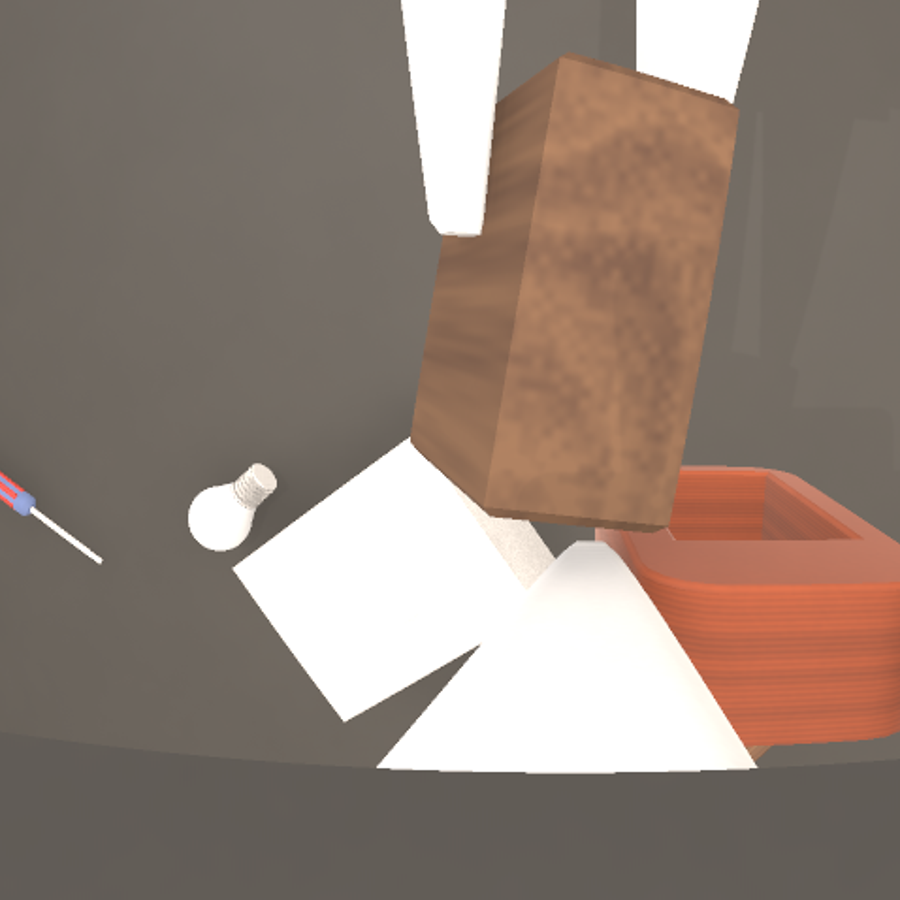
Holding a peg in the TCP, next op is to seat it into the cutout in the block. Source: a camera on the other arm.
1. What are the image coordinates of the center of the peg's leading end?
(518, 487)

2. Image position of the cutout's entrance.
(730, 499)

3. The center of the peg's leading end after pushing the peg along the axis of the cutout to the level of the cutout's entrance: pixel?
(518, 525)

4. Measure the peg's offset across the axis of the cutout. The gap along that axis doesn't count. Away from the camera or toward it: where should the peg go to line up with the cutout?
Away from it

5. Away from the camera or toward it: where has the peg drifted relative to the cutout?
Toward it

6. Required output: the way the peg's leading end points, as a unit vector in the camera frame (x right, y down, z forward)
[-0.17, 0.98, 0.14]

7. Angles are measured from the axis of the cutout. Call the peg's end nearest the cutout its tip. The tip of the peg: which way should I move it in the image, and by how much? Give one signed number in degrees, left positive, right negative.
-8°

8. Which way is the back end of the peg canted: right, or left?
It's canted right.

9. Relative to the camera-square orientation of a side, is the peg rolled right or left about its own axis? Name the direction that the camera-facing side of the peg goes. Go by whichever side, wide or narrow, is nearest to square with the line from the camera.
Right

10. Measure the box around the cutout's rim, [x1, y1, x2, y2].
[633, 470, 858, 538]

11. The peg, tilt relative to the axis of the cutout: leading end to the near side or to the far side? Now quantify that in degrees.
Near side, 4°

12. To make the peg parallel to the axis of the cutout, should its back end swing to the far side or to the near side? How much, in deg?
Near side, 4°

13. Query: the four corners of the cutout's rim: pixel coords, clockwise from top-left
(633, 470), (766, 472), (858, 538), (678, 538)

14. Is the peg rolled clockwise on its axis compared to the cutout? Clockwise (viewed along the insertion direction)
No

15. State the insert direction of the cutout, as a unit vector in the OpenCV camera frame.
[-0.01, 0.98, 0.18]

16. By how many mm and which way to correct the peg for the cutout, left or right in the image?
25.1 mm right

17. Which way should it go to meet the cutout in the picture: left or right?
Right

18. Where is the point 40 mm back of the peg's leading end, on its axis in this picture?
(579, 127)

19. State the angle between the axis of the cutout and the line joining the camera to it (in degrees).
78°

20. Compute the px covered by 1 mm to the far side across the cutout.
1.8
